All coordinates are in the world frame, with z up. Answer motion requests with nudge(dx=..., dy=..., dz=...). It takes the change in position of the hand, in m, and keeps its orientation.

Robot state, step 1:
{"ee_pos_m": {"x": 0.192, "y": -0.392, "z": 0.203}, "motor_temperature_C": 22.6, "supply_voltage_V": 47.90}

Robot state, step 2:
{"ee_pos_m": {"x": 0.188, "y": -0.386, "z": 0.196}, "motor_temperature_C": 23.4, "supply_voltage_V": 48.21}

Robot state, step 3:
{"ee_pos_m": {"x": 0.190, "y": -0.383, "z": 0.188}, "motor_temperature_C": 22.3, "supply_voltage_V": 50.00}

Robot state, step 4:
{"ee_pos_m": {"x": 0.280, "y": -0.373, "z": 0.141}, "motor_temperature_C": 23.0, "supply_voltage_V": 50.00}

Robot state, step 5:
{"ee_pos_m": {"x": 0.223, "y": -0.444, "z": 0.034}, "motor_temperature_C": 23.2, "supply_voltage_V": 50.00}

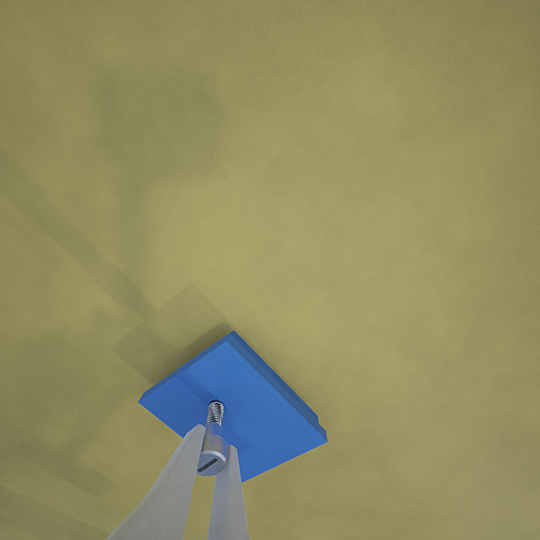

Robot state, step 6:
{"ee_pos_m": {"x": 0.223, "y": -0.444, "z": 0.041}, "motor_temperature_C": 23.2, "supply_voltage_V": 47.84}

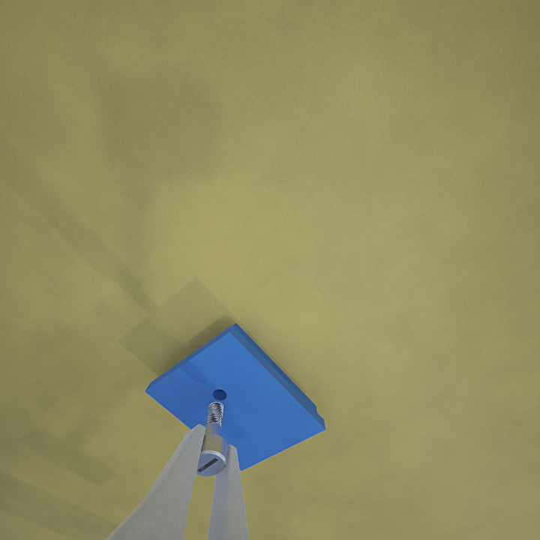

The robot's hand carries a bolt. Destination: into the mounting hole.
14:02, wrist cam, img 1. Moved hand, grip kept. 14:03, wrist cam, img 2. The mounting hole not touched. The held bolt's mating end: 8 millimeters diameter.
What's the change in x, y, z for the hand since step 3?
{"x": 0.033, "y": -0.061, "z": -0.147}

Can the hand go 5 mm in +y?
nudge(dx=0.000, dy=0.005, dz=0.000)
